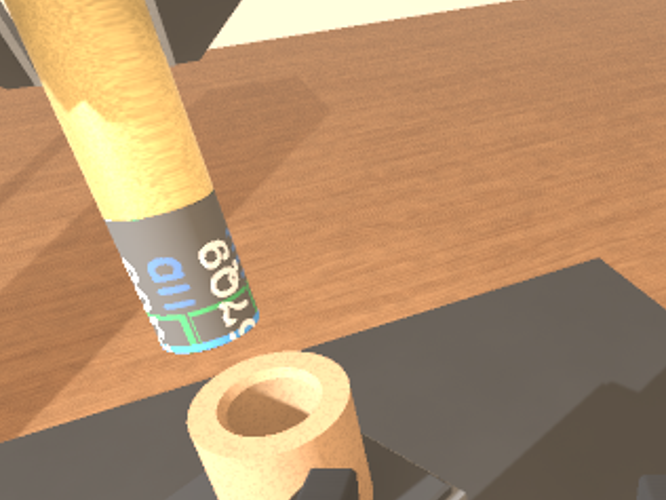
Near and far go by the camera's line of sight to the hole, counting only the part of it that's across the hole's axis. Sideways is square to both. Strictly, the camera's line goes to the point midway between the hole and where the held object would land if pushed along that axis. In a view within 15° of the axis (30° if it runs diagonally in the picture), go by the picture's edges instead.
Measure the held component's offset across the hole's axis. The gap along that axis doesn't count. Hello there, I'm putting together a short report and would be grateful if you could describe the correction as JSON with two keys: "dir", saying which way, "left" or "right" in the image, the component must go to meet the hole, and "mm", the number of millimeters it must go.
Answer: {"dir": "right", "mm": 6.1}
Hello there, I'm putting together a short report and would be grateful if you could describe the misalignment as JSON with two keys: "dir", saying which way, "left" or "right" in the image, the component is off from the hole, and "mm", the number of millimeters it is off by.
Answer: {"dir": "left", "mm": 6.1}
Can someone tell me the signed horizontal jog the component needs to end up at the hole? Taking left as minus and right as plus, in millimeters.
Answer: +6.1 mm
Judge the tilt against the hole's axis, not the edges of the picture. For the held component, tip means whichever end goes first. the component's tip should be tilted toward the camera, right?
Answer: no
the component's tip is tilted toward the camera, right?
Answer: yes
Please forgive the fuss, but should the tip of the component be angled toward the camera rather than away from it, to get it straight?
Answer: No
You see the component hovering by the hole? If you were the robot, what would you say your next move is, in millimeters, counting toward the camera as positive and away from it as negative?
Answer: -2.2 mm
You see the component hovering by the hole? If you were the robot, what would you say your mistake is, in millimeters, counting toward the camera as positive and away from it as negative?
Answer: +2.2 mm
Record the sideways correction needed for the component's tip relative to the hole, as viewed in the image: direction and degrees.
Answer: Left, 2°
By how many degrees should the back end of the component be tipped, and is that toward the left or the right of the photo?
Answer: 2°, toward the right.
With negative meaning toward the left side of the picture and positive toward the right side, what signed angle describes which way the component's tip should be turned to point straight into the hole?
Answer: -2°
